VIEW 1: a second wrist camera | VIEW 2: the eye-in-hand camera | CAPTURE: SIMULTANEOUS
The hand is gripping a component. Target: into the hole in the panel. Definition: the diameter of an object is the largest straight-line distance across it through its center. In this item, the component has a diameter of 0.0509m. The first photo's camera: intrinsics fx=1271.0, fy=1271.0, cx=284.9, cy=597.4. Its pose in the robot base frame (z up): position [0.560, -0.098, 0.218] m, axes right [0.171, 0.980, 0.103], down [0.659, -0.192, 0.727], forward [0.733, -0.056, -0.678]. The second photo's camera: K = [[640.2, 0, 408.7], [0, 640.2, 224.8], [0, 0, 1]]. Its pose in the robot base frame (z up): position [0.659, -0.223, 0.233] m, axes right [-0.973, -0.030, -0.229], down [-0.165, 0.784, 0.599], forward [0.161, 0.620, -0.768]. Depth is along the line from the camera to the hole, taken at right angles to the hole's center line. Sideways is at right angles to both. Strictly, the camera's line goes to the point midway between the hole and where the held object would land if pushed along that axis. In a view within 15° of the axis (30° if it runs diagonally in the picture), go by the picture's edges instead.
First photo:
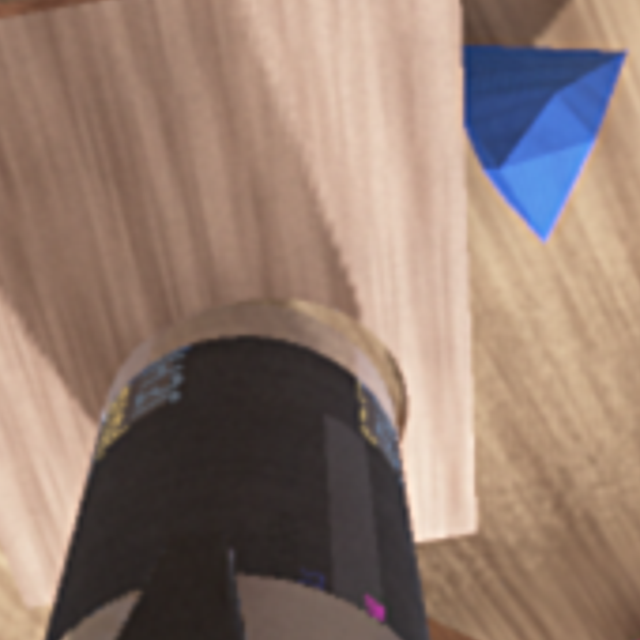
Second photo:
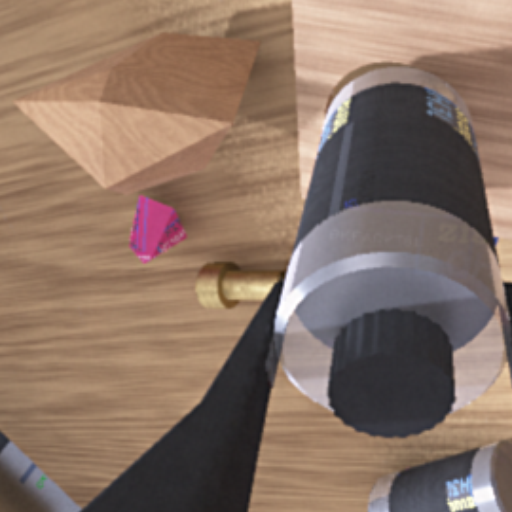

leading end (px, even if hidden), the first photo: (249, 437)
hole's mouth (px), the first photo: (263, 423)
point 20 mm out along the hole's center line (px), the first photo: (274, 498)
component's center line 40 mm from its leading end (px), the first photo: (243, 563)
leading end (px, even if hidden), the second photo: (399, 136)
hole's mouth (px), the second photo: (395, 132)
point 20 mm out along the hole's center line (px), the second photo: (380, 161)
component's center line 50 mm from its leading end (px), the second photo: (396, 217)
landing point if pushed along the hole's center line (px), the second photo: (403, 126)
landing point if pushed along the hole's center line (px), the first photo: (246, 414)
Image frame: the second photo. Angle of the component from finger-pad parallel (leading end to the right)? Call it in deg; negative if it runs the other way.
0.0
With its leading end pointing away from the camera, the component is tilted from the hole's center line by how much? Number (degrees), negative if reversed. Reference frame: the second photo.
8.4
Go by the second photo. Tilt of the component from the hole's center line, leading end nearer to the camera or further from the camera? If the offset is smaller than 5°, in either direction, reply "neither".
further
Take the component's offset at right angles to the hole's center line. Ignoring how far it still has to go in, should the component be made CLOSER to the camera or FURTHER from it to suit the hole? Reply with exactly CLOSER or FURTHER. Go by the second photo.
FURTHER
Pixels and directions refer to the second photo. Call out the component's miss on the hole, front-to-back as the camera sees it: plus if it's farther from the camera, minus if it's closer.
-3 mm
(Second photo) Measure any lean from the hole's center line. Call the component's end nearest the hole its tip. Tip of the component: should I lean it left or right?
Right.
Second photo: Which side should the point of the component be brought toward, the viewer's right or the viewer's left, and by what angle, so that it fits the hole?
The viewer's right, 10.8°
